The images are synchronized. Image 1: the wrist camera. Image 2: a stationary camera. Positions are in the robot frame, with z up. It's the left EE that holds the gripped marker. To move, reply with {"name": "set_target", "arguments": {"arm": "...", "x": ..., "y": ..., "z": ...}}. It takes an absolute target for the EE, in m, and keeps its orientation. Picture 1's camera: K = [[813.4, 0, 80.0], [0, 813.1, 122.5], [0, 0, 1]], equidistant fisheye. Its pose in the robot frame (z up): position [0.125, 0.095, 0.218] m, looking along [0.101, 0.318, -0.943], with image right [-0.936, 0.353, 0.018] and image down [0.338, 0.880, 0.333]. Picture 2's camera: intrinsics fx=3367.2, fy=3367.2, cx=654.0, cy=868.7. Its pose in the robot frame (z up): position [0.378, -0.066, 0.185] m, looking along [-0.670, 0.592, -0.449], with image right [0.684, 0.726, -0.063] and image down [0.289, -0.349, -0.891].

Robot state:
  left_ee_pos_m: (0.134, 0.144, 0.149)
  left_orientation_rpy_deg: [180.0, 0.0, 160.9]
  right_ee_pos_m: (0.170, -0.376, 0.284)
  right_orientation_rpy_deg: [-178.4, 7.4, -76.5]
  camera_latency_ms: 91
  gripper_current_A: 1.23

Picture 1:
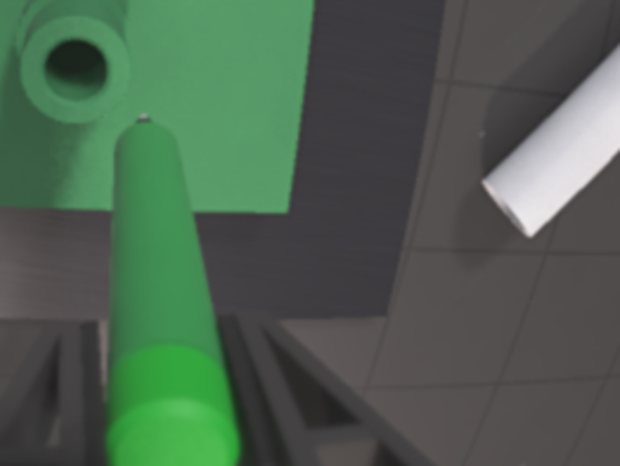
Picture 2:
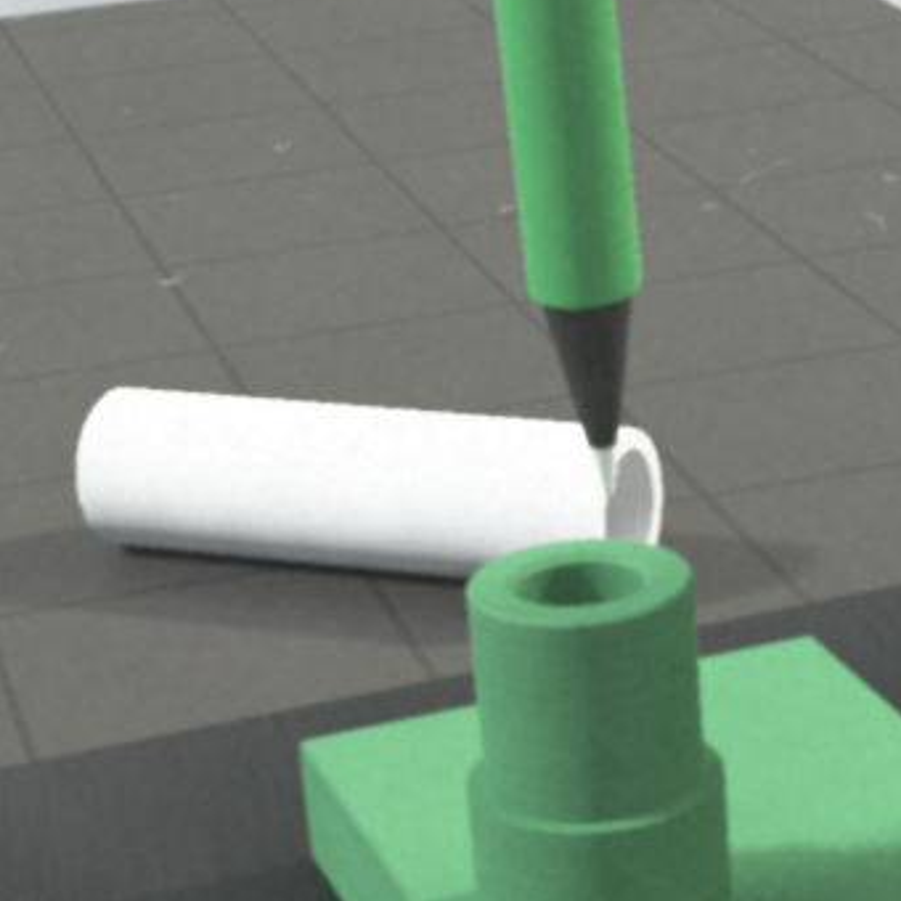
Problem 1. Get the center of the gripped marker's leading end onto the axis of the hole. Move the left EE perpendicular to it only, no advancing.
{"name": "set_target", "arguments": {"arm": "left", "x": 0.144, "y": 0.131, "z": 0.149}}
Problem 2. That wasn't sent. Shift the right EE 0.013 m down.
{"name": "set_target", "arguments": {"arm": "right", "x": 0.170, "y": -0.376, "z": 0.271}}
